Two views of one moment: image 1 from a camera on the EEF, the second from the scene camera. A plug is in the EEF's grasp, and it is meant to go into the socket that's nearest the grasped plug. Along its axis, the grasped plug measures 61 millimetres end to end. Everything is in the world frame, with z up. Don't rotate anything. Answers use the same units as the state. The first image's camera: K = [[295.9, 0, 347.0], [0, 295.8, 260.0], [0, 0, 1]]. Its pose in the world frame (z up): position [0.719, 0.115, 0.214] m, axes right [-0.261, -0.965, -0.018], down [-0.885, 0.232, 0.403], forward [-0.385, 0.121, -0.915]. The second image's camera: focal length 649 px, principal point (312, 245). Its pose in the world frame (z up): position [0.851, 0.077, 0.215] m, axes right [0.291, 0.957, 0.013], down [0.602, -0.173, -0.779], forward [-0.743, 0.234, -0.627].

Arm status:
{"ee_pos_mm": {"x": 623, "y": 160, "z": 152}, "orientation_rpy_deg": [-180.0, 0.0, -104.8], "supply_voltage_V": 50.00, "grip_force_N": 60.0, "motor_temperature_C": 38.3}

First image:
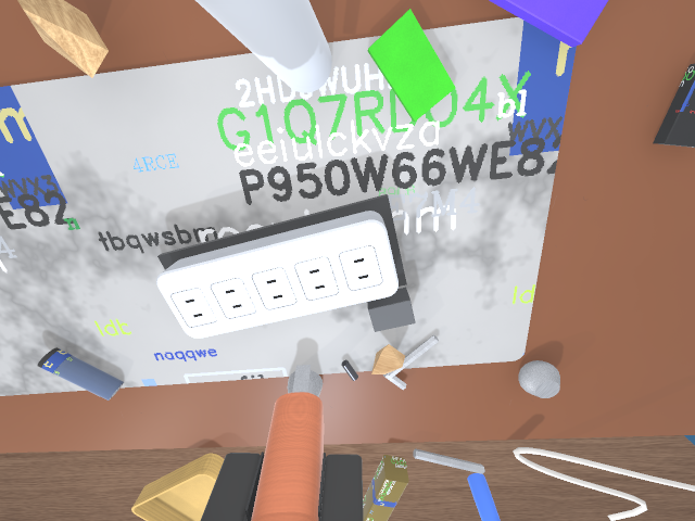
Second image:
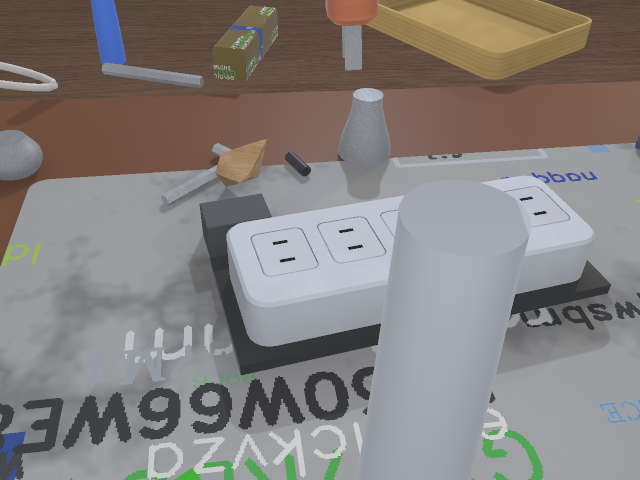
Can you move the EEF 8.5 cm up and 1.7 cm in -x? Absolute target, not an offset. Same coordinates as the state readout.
{"x": 606, "y": 160, "z": 237}
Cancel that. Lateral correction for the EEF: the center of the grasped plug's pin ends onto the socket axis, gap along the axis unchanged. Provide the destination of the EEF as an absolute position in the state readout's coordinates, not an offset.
{"x": 632, "y": 161, "z": 152}
